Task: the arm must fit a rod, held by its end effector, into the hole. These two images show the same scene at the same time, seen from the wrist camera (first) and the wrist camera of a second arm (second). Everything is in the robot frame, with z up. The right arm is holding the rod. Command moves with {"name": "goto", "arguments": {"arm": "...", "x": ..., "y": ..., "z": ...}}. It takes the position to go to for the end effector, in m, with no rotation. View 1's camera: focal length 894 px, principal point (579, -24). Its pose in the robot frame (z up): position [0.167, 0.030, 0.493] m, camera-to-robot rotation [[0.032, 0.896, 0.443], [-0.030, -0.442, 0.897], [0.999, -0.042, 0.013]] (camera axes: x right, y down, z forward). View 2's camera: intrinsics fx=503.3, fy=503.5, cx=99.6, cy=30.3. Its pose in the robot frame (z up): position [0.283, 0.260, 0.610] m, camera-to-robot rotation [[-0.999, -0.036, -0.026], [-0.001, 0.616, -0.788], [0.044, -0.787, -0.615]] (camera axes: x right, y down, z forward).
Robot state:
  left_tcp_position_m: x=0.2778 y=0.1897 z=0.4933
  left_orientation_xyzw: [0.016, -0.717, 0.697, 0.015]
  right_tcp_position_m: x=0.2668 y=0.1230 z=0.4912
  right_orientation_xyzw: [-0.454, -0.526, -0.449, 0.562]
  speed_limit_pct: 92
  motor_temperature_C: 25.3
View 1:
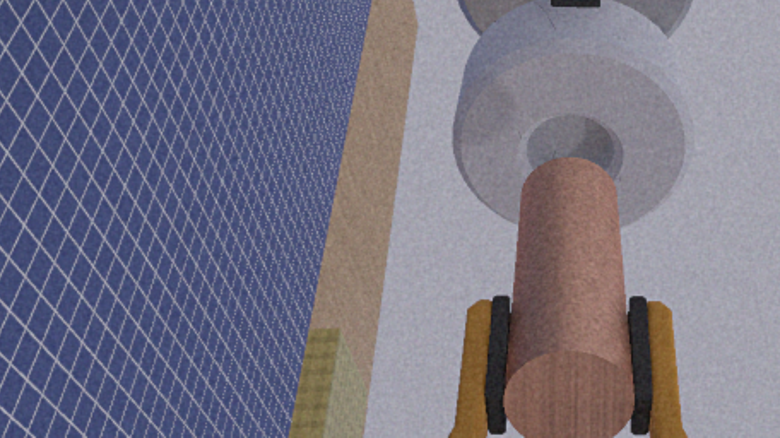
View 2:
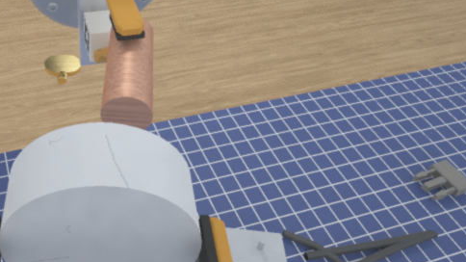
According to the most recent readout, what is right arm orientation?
[-0.454, -0.526, -0.449, 0.562]

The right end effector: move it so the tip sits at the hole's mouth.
{"name": "goto", "arguments": {"arm": "right", "x": 0.2769, "y": 0.1476, "z": 0.4915}}
